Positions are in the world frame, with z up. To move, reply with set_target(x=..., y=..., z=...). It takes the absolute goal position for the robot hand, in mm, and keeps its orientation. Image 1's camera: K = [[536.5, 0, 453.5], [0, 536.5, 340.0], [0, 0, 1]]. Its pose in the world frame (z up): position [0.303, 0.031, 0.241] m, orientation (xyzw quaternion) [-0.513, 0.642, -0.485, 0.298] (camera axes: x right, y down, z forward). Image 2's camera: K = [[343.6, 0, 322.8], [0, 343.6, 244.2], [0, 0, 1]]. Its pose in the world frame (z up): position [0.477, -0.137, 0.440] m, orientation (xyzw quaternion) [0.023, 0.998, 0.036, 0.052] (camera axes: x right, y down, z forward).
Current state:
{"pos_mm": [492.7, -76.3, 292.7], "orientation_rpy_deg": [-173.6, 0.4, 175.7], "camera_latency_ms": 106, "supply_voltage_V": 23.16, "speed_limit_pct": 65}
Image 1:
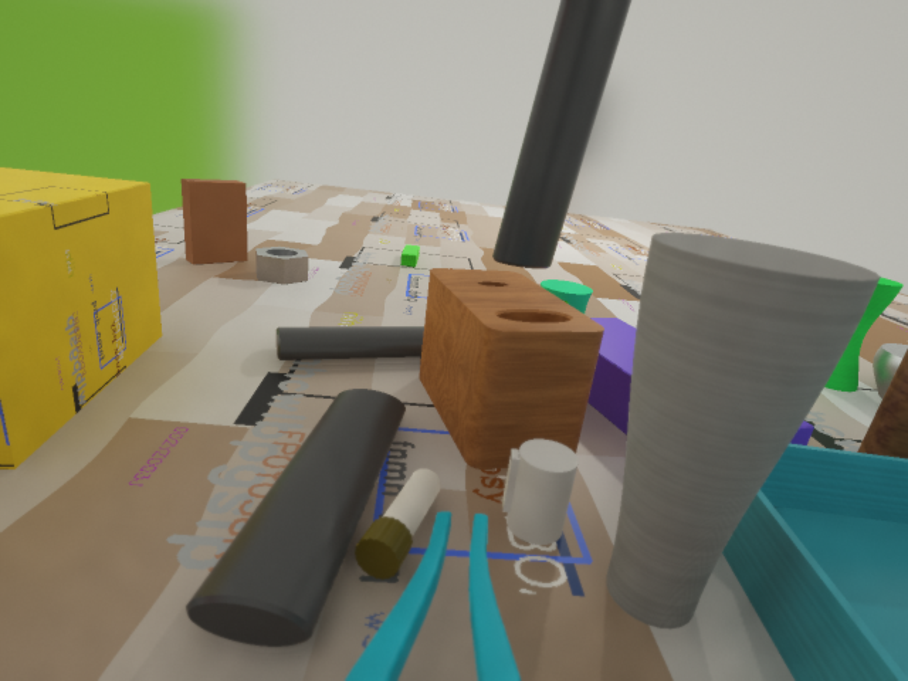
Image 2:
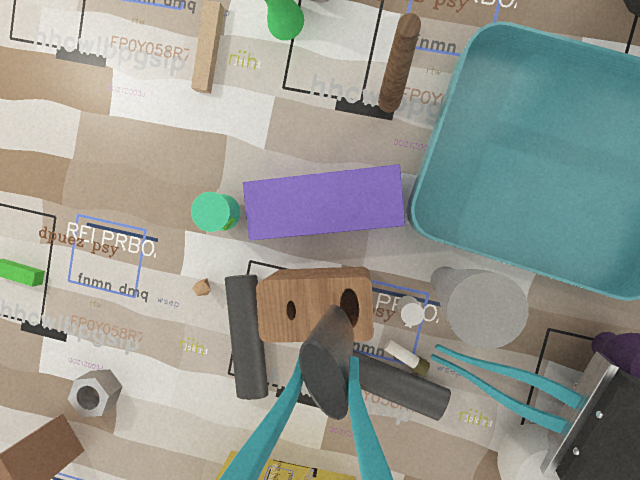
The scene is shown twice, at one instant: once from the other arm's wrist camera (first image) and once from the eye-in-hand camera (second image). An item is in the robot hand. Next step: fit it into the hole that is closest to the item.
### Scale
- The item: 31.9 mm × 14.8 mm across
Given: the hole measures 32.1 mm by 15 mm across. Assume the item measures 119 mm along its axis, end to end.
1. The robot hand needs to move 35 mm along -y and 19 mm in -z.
set_target(x=492.7, y=-111.3, z=273.7)
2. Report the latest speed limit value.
65%
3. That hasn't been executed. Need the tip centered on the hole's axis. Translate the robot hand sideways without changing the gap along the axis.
set_target(x=486.6, y=-82.5, z=292.7)
